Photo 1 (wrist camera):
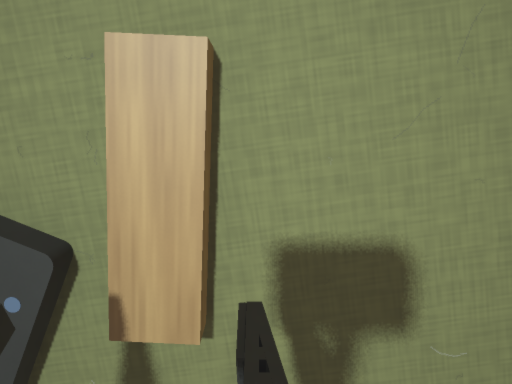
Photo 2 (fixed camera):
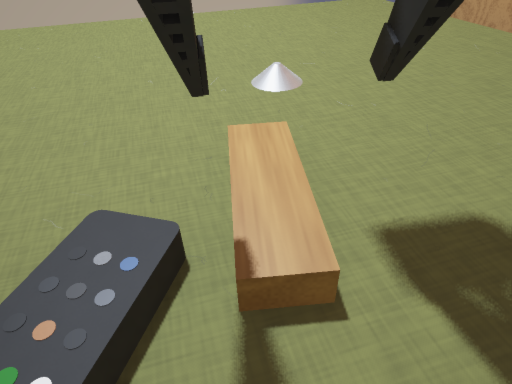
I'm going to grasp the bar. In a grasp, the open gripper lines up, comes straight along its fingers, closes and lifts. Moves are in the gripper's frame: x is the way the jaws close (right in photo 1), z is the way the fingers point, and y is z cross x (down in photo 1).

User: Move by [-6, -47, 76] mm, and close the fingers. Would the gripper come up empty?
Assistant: Yes.

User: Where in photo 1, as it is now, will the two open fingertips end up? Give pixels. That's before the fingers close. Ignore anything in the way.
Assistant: [54, 54] and [226, 52]

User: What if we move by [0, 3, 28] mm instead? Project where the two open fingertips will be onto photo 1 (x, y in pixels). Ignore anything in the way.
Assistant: [55, 250] and [241, 250]
